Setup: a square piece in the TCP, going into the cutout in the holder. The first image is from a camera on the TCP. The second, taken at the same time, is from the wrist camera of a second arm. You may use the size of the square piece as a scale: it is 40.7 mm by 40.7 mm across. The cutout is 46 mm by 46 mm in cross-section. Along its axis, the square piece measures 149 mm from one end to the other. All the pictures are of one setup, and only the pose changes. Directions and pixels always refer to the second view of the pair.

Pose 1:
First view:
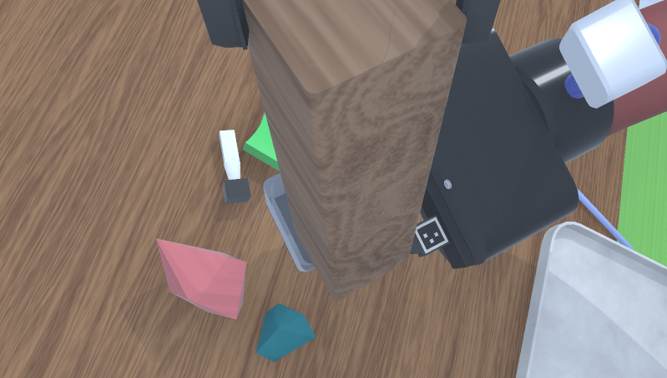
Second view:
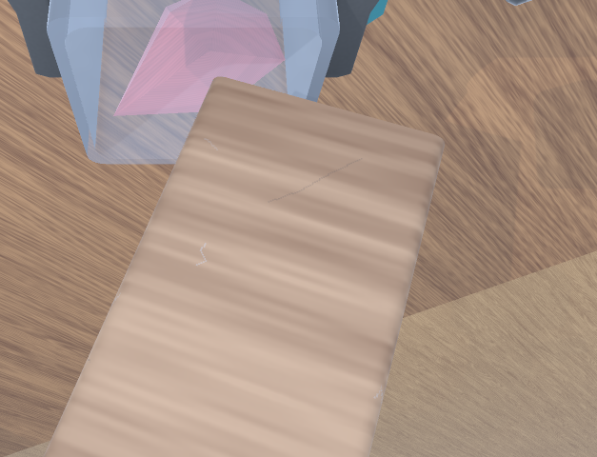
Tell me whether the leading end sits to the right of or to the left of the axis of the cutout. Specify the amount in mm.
23 mm right
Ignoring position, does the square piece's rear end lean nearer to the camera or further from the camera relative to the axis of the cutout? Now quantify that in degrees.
4 degrees nearer
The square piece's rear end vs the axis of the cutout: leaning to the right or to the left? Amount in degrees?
20 degrees left
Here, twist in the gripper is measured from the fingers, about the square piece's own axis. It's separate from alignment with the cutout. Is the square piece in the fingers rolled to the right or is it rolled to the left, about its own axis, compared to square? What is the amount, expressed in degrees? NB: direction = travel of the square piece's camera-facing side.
30 degrees left
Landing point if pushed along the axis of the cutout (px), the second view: (304, 105)
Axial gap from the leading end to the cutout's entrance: 15 mm

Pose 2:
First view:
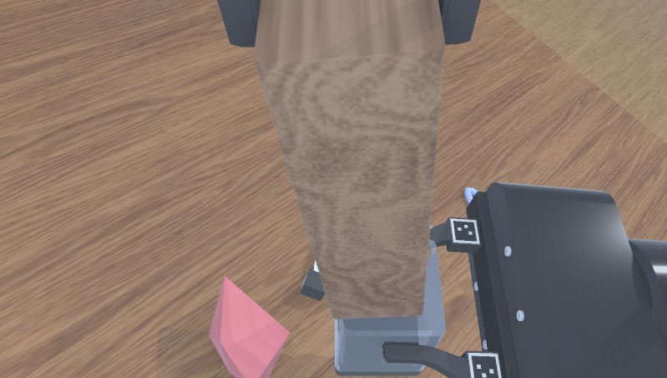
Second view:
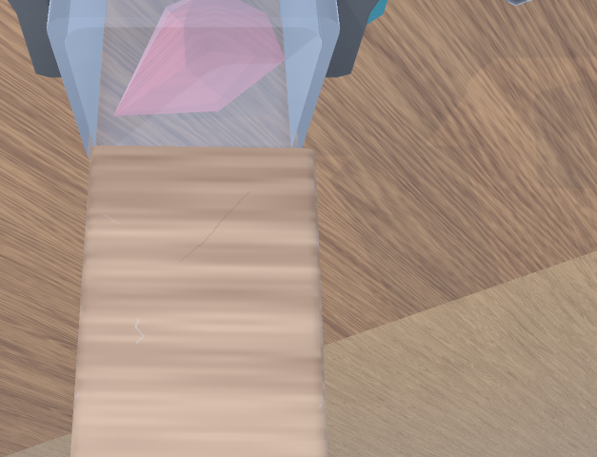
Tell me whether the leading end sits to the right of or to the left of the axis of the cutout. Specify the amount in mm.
2 mm right
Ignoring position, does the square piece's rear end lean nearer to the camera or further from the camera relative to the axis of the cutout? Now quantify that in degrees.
7 degrees further
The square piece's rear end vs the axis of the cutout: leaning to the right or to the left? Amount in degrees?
1 degree left
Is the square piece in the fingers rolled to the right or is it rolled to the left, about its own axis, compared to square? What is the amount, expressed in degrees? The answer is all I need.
0 degrees
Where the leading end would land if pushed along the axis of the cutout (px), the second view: (201, 125)
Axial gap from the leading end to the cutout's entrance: 15 mm

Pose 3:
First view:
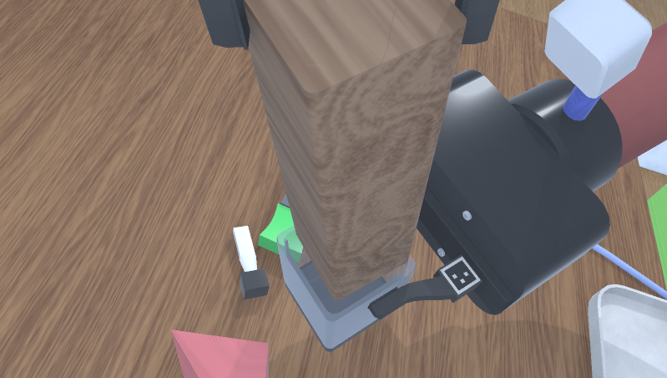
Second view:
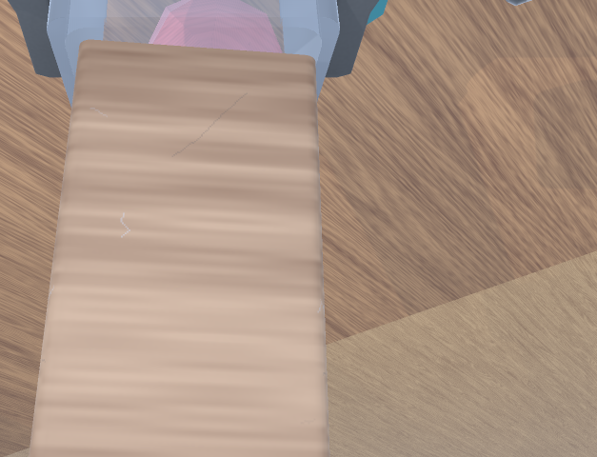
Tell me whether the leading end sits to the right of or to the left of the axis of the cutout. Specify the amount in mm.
0 mm
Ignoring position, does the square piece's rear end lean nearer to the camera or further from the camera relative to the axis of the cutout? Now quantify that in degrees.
3 degrees further
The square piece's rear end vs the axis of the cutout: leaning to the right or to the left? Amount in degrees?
2 degrees left
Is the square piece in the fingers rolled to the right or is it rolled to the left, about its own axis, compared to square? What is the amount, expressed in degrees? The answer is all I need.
29 degrees left
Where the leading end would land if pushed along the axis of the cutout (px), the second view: (191, 95)
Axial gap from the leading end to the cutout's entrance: 4 mm

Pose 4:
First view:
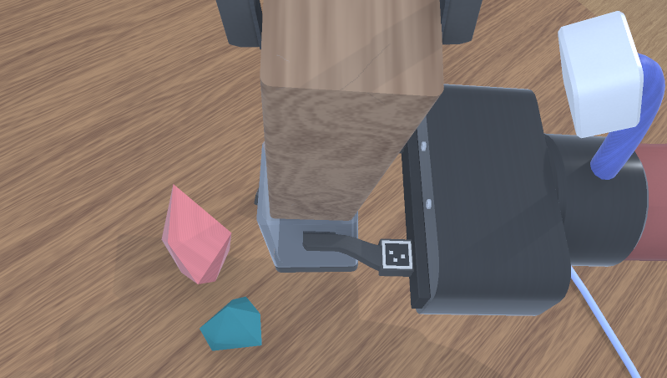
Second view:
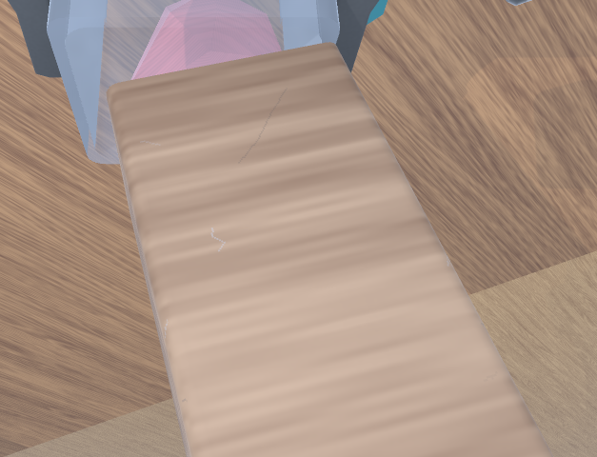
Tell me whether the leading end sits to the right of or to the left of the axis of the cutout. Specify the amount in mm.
6 mm right
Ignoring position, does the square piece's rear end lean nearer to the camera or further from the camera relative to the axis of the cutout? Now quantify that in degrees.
8 degrees nearer
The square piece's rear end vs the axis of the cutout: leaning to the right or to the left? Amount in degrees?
14 degrees right
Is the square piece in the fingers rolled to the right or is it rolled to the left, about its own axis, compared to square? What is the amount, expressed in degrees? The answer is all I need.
1 degree right
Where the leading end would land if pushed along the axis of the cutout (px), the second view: (220, 95)
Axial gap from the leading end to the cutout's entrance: 10 mm
